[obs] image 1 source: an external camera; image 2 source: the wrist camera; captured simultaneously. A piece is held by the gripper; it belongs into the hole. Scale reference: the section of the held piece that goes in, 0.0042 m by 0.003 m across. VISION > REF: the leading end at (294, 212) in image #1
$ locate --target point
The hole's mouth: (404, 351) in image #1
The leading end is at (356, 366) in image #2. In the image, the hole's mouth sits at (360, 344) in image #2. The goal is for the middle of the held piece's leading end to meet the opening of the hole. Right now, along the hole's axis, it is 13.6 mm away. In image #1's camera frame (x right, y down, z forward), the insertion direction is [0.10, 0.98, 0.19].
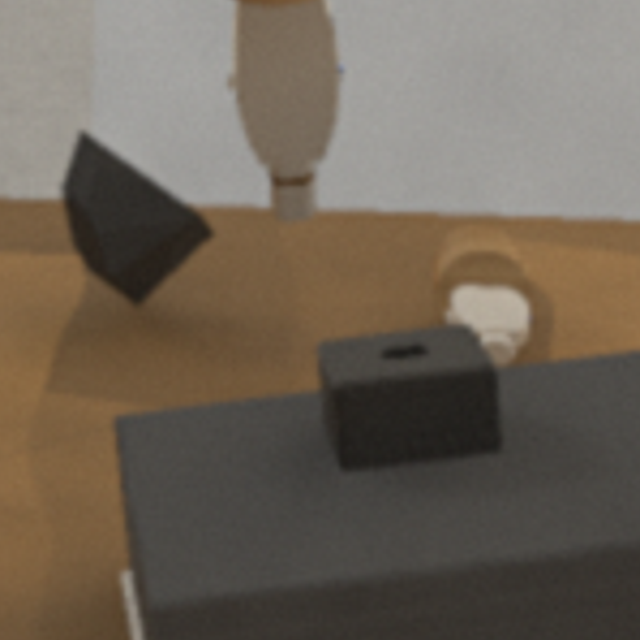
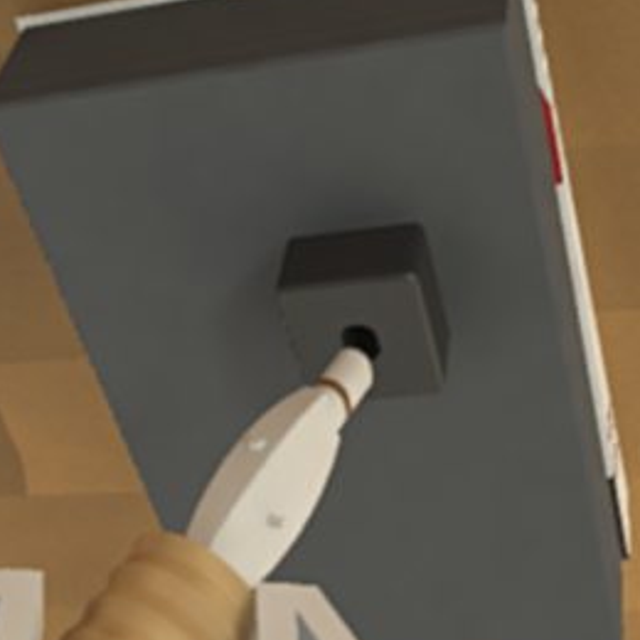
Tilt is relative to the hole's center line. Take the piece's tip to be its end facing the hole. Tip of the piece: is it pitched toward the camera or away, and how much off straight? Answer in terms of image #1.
Away, 21°
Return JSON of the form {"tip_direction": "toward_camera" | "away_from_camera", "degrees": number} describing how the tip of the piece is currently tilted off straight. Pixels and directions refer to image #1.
{"tip_direction": "away_from_camera", "degrees": 21}
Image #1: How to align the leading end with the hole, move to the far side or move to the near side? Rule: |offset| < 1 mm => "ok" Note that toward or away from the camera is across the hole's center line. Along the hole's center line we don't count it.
Near side
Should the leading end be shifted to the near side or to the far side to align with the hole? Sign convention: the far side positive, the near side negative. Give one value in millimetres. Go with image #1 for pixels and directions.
-2.2
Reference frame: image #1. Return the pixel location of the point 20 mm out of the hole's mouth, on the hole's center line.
(385, 142)
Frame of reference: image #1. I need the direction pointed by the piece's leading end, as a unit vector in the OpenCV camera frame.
[0.06, 0.84, 0.53]
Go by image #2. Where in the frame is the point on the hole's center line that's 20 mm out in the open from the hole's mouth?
(335, 492)
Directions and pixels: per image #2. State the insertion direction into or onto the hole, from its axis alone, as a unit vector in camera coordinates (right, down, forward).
[0.17, -0.64, 0.75]
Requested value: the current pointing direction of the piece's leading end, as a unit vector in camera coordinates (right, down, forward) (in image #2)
[0.51, -0.63, 0.59]
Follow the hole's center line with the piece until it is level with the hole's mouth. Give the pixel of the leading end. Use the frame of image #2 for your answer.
(372, 269)
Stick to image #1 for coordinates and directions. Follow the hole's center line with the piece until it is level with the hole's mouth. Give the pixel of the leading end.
(307, 353)
